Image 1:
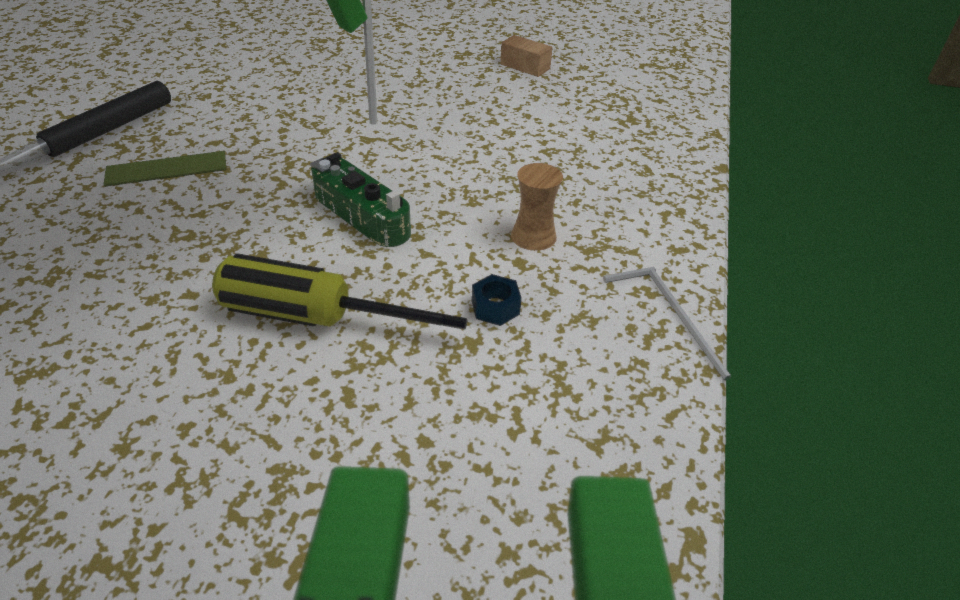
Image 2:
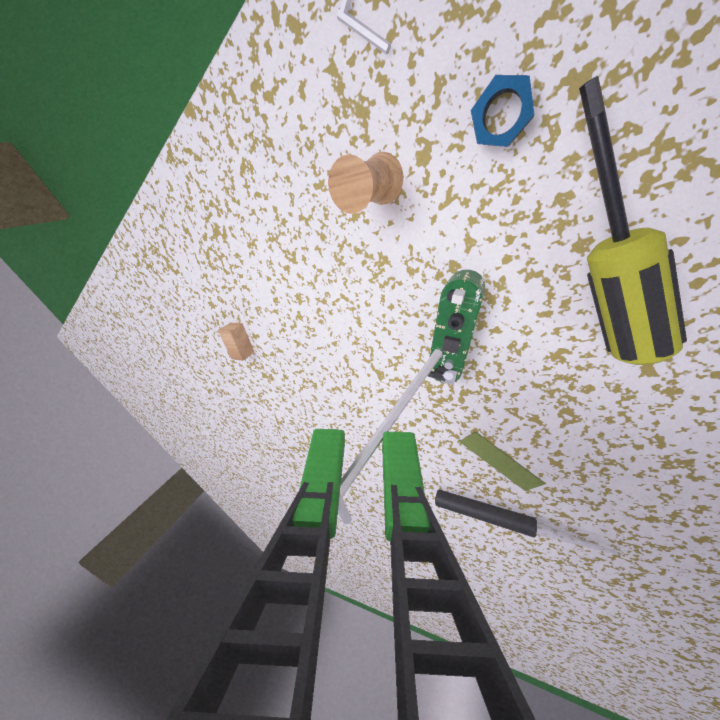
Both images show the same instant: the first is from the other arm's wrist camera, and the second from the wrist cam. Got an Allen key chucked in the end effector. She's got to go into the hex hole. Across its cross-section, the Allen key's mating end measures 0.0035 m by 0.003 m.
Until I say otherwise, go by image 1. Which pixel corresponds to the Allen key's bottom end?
[373, 123]
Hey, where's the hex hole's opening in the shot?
[372, 187]
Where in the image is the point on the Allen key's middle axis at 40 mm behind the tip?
[367, 24]
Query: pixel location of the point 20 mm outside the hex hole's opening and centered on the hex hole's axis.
[368, 149]
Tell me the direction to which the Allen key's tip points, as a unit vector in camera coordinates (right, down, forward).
[-0.02, 0.89, 0.46]
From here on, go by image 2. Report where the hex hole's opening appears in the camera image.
[455, 323]
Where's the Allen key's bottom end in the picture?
[438, 352]
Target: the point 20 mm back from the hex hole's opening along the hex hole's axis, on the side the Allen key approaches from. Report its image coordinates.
[446, 343]
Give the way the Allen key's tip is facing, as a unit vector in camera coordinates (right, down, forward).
[0.58, -0.63, 0.51]
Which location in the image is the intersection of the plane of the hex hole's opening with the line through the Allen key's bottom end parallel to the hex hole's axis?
[455, 315]
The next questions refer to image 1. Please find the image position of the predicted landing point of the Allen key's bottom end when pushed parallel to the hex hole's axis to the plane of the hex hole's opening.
[379, 190]
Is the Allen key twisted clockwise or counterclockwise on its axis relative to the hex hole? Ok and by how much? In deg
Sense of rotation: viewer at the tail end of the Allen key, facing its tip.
Hard to tell from this view: somewhere between 24 deg clockwise and 11 deg counterclockwise. A closer look or another angle would help.
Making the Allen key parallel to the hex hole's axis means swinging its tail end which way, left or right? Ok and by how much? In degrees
Left, 2 deg
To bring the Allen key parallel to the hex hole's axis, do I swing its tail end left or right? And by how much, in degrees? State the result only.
Left, 2 deg
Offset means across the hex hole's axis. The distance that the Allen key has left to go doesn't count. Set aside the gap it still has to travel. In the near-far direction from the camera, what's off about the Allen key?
It's too near the camera.
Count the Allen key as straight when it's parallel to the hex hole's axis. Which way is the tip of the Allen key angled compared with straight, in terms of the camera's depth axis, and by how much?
Toward the camera, 16°
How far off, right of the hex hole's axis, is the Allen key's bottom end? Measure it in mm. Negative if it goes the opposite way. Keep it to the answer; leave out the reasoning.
3.2
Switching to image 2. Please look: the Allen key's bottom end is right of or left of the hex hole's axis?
Left
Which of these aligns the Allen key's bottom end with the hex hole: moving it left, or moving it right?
Right
